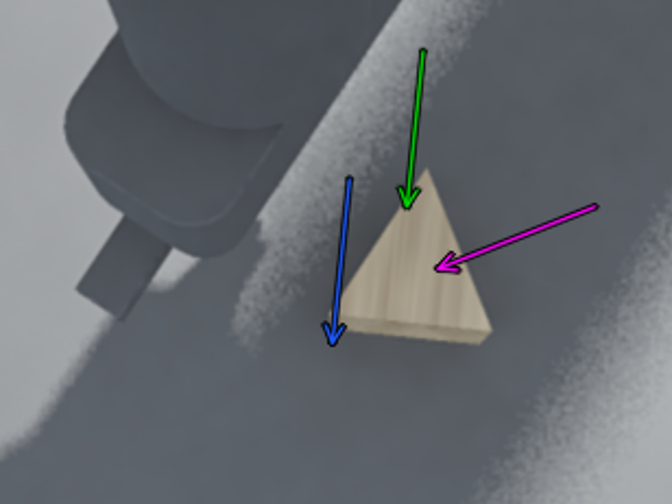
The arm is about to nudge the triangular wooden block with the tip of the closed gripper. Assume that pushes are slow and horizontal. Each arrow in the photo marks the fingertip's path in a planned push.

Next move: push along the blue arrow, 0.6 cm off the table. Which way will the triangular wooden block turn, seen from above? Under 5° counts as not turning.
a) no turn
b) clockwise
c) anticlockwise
c

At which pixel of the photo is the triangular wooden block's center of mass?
(412, 280)

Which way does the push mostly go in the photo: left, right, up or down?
down

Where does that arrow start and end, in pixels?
From (349, 178) to (332, 342)
